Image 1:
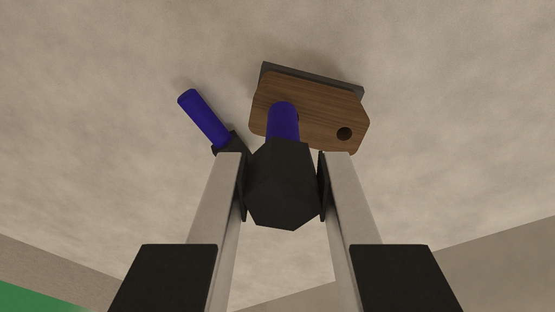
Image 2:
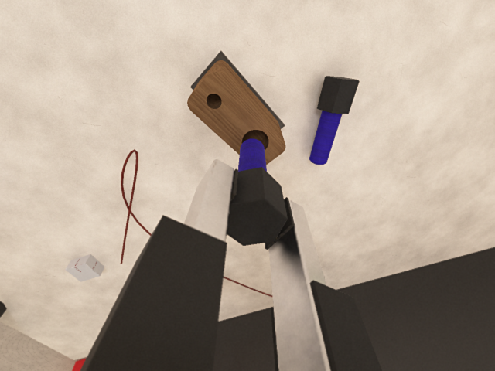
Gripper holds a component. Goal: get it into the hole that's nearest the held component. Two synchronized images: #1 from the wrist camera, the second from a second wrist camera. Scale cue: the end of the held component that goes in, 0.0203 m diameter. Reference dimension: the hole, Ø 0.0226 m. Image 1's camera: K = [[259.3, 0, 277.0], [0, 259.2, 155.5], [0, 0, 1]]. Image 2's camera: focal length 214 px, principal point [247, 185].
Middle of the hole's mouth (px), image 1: [283, 118]
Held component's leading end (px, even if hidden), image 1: [282, 113]
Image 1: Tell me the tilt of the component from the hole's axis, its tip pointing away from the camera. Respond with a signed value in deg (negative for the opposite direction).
-2
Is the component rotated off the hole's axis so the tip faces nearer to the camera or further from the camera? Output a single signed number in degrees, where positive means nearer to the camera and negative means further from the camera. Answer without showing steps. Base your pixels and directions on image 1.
2
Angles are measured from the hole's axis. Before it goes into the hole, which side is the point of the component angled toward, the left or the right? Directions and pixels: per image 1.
It's angled toward the left.
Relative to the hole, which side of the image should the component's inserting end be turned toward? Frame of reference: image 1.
Right
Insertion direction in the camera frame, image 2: [-0.02, -0.63, 0.78]
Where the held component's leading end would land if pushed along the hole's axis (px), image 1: [282, 111]
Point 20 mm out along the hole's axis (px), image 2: [256, 154]
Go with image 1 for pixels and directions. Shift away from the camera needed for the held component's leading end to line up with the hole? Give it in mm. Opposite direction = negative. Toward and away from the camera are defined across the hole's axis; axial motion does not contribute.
5.2
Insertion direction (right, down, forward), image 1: [0.08, -0.54, 0.84]
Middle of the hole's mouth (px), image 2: [255, 142]
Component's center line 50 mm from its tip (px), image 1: [282, 154]
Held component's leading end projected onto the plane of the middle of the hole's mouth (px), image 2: [252, 147]
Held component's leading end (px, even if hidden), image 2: [252, 149]
